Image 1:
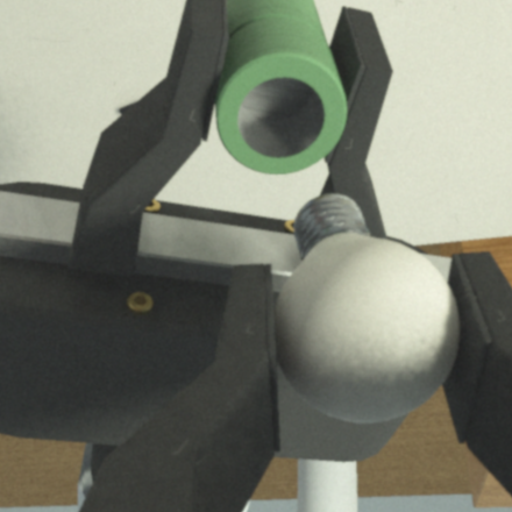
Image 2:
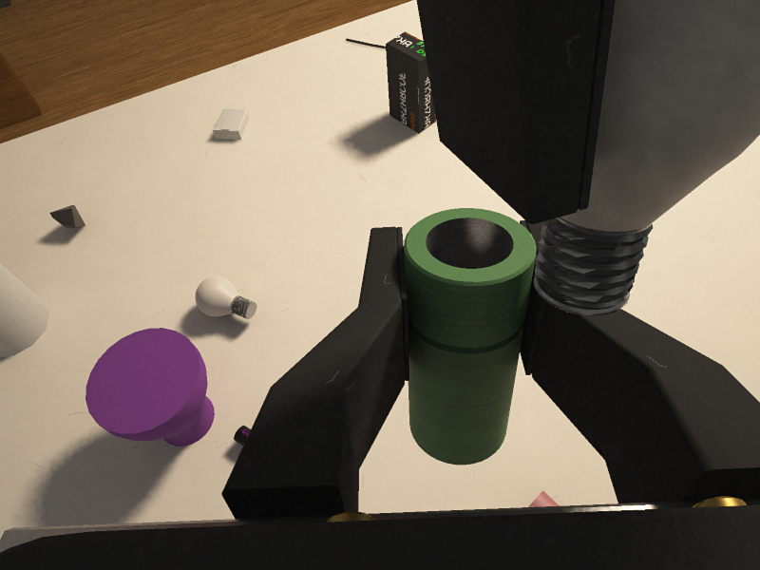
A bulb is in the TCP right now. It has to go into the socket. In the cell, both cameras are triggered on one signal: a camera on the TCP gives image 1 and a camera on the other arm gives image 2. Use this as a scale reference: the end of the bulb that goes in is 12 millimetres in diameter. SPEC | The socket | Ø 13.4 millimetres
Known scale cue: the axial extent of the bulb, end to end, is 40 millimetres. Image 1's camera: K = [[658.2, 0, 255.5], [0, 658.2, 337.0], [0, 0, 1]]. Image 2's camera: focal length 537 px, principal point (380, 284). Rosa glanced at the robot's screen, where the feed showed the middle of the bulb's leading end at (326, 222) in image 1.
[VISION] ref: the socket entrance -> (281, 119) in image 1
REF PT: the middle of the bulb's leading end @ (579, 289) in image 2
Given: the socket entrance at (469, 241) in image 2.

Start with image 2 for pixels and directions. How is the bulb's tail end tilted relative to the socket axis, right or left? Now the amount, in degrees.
right, 0.8 degrees
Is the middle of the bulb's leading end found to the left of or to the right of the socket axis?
right
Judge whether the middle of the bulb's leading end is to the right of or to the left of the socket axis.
right
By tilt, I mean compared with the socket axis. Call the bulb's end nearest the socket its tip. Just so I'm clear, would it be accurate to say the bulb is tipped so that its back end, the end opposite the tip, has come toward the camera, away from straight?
No
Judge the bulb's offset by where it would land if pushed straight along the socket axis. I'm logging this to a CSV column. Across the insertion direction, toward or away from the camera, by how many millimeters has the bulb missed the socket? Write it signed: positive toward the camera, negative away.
11.3
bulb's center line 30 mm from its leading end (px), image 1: (368, 344)
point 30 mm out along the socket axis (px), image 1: (303, 244)
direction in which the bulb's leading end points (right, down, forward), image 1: [-0.11, -0.68, 0.72]
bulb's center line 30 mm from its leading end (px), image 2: (642, 34)
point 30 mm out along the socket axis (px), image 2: (482, 33)
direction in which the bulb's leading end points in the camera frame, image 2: [0.02, 0.81, 0.59]
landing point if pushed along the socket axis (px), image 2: (575, 305)
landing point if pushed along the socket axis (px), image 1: (324, 212)
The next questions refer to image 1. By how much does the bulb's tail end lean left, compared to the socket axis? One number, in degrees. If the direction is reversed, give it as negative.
-3.6
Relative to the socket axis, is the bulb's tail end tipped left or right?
right
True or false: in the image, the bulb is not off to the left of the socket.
True
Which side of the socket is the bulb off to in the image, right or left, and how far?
Right, 3.8 mm
